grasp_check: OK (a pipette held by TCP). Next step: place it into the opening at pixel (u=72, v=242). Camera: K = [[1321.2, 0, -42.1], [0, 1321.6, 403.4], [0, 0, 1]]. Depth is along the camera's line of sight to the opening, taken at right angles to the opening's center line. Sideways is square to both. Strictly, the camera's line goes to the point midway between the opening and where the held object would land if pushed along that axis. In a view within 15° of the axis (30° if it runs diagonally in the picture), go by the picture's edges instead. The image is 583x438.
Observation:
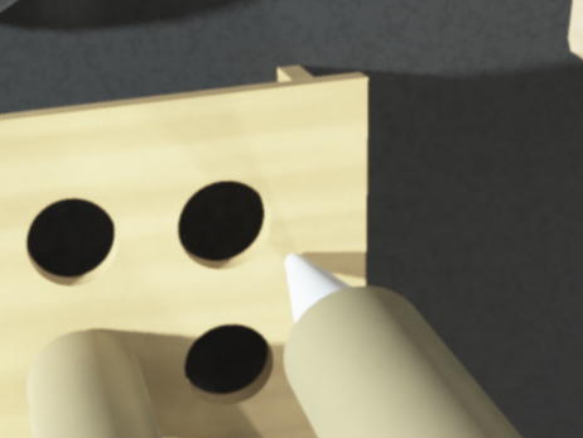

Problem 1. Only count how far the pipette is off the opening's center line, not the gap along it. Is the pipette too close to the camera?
No.
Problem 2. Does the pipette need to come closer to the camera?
Yes.
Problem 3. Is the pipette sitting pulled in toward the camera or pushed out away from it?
Pushed out away from the camera, 15.5 mm.
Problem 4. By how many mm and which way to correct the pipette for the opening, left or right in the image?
24.6 mm left
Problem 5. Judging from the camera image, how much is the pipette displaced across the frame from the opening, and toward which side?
24.6 mm toward the right
